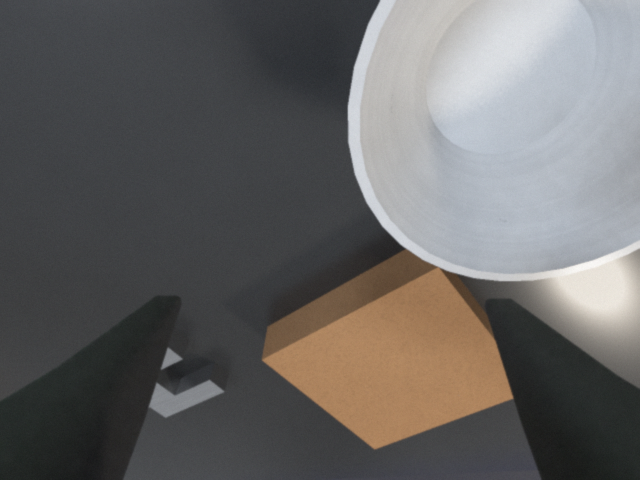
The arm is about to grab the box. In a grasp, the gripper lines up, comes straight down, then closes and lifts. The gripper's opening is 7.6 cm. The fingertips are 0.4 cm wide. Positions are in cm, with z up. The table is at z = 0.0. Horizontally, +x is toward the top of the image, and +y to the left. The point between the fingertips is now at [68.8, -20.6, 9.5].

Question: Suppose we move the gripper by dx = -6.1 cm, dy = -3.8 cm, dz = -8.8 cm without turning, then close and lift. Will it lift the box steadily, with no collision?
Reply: No

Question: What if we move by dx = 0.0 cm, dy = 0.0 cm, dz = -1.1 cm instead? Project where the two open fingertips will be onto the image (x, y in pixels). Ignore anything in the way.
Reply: [193, 274] and [473, 276]

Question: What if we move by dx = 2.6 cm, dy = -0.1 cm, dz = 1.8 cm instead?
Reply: [128, 261] and [558, 264]

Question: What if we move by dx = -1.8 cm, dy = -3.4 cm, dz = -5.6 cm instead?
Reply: [320, 237] and [518, 238]

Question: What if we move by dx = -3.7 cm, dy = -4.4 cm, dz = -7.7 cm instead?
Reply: [344, 247] and [513, 247]
